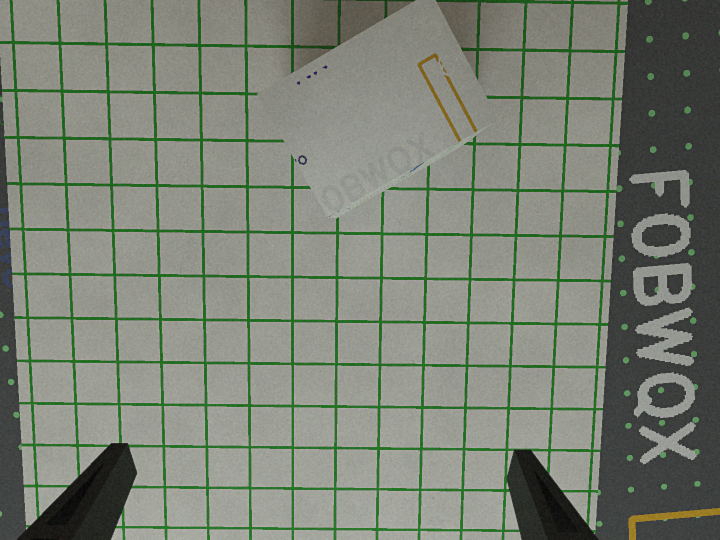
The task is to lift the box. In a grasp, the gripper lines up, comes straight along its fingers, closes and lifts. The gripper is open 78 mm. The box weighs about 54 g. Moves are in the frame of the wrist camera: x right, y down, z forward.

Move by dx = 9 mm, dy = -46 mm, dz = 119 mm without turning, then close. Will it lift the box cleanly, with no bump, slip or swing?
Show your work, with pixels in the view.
Open fingertips: [275, 253] and [450, 257]
Their height above the table: 19 mm
Way in: clear.
Between the pads: nothing. They close 14 mm to the side of it.
Answer: No

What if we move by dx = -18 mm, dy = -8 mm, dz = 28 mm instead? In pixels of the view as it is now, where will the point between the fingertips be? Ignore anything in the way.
[260, 392]

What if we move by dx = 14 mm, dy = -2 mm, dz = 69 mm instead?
[377, 378]

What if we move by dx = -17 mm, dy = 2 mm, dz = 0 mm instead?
[237, 471]

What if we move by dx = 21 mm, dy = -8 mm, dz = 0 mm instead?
[422, 420]

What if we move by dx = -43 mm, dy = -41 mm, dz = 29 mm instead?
[168, 264]

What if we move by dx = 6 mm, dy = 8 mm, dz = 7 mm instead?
[350, 484]
